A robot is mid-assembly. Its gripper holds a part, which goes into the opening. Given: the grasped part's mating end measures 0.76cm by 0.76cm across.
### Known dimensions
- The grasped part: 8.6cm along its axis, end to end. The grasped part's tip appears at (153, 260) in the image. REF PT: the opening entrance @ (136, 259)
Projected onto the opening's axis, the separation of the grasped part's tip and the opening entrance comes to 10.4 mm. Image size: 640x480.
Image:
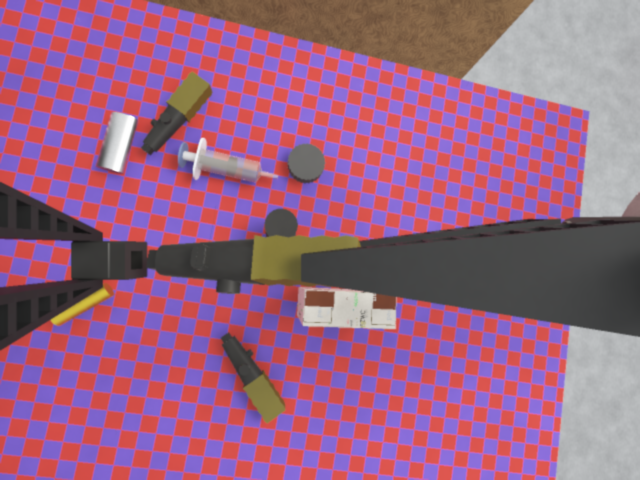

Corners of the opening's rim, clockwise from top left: (131, 250), (142, 250), (142, 268), (131, 269)
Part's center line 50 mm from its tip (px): (268, 262)
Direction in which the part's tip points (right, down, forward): [-0.99, -0.01, 0.17]
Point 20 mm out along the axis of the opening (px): (181, 260)
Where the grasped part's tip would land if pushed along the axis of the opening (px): (129, 260)

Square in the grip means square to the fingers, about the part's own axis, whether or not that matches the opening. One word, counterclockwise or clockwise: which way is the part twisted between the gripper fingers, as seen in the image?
clockwise

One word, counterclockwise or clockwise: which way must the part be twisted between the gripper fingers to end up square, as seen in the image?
counterclockwise

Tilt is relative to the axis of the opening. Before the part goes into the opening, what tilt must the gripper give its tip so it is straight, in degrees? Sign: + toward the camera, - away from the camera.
+5°

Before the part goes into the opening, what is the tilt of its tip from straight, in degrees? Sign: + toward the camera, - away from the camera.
-5°

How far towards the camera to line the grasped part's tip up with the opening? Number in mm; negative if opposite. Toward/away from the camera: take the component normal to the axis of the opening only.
-5.3

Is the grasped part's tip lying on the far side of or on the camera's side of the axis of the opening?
Camera's side

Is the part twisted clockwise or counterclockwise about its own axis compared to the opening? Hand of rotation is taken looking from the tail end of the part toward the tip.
Clockwise

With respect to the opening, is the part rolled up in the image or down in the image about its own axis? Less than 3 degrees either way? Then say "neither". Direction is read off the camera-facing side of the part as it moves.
Up

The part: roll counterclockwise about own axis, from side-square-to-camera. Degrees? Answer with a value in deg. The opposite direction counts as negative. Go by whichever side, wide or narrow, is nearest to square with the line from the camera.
-10
